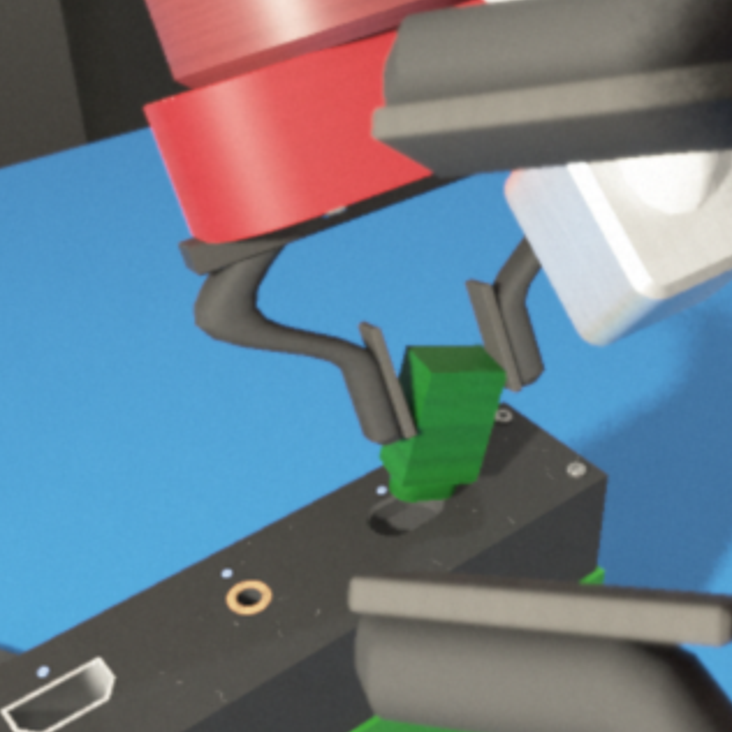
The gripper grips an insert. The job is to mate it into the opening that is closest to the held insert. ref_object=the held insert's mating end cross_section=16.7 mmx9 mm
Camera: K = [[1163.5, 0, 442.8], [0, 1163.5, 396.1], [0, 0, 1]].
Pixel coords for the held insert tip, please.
(421,490)
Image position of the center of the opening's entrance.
(405,510)
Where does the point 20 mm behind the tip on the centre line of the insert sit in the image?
(441,416)
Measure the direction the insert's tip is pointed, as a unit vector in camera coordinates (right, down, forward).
[-0.23, 0.87, 0.44]
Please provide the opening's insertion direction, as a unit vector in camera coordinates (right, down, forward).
[-0.01, 0.79, 0.61]
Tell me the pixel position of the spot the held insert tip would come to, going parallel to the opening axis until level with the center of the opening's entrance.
(421,502)
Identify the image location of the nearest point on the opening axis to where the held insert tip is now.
(405,498)
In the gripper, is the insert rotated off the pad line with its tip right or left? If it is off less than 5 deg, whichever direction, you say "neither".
Left
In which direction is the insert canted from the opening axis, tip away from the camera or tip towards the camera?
Towards
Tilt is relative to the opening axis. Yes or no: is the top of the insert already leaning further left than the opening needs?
no
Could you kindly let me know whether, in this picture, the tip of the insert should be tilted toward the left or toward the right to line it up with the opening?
The tip should be tilted toward the right.
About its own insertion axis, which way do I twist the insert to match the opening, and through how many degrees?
Counterclockwise, through 13 degrees.
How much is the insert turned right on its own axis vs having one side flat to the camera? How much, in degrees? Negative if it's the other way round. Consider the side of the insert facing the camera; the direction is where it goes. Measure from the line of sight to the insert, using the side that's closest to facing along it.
35
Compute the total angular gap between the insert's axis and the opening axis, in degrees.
17
